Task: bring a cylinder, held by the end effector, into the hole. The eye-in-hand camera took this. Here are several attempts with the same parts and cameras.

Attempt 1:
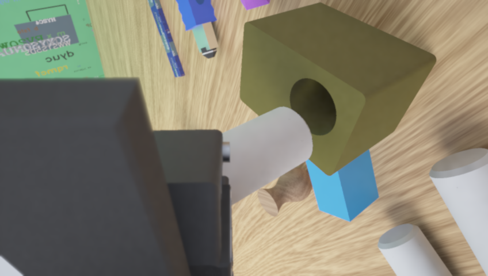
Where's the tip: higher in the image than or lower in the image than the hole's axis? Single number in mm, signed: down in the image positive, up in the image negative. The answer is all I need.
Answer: 6
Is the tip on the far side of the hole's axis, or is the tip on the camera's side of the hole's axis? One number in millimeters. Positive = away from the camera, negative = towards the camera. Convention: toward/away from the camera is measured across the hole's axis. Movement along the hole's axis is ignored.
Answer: 3
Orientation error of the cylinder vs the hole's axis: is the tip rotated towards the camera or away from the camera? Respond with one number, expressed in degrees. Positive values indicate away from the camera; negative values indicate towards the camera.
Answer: -1
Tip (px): (293, 133)

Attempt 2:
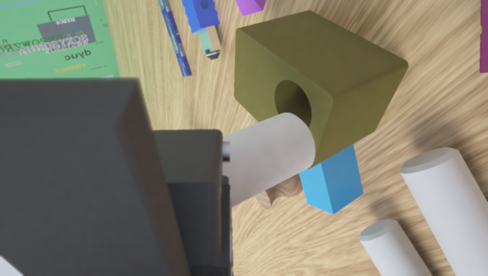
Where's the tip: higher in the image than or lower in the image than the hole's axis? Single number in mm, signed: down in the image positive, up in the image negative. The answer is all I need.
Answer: 14
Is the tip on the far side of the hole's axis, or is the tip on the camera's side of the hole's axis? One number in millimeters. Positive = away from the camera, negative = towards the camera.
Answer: -12
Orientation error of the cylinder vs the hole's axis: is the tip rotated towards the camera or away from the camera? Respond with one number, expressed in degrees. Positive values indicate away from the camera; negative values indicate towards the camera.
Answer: 1
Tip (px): (297, 139)

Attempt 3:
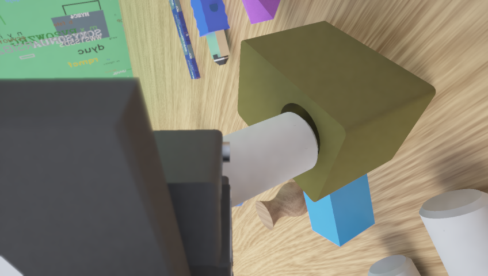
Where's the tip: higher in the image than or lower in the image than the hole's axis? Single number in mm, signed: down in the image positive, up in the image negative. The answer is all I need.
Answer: 3
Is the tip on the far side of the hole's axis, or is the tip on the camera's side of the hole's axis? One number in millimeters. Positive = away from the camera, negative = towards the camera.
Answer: -3
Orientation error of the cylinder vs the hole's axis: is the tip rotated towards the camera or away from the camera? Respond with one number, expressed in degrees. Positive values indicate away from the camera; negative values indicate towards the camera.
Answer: 0
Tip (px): (300, 139)

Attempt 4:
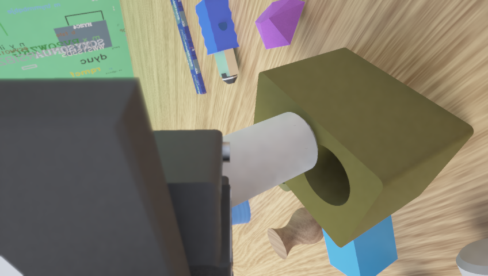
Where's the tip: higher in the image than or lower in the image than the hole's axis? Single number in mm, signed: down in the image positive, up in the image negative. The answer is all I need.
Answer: -16
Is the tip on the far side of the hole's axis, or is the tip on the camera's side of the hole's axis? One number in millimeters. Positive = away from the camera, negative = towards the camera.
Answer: 3
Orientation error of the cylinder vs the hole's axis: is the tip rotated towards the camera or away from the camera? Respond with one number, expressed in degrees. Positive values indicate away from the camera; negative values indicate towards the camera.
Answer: 0
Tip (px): (300, 139)

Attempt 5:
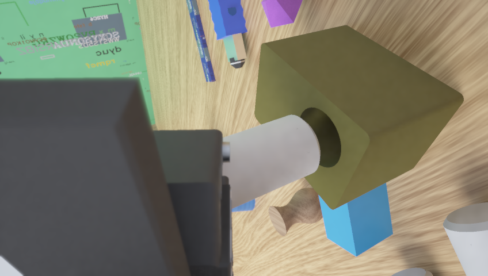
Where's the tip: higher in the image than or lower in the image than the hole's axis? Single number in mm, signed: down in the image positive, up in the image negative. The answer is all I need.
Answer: 0
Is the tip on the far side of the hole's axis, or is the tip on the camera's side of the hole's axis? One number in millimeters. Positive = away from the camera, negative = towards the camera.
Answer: 0
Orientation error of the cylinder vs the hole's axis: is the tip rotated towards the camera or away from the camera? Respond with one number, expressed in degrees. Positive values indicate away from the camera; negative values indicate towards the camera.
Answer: 0
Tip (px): (302, 143)

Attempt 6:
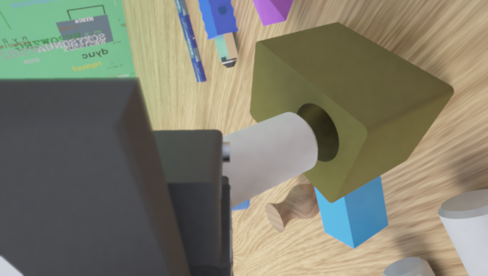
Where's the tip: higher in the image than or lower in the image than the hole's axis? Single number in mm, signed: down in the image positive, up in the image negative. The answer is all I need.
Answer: 0
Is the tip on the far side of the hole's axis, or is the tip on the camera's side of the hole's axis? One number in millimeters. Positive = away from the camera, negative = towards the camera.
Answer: 0
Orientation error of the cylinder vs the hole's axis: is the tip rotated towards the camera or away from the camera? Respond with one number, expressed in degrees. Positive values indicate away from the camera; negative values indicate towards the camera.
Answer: 0
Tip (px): (300, 139)

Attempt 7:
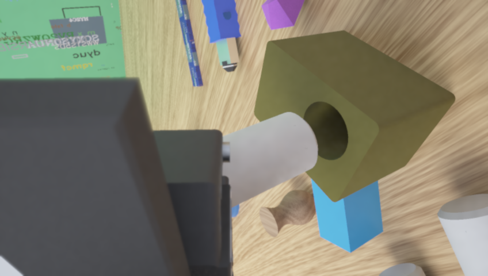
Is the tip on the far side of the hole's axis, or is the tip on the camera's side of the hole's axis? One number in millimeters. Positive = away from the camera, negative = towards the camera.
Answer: 0
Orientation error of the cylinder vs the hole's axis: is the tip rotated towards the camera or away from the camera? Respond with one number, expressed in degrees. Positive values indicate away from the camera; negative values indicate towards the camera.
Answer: -4
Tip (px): (300, 139)

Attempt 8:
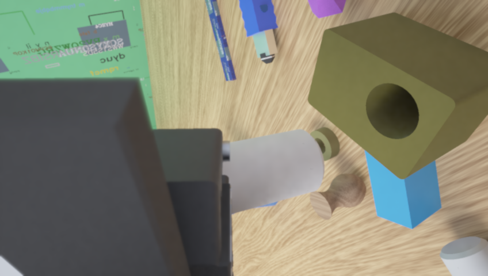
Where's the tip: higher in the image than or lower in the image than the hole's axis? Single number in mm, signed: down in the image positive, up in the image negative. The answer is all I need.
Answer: 3
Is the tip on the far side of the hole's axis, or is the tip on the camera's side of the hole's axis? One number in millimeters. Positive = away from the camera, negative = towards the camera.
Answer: 4
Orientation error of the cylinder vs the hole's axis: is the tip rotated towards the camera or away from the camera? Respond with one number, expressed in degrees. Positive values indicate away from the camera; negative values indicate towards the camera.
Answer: -3
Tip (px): (308, 159)
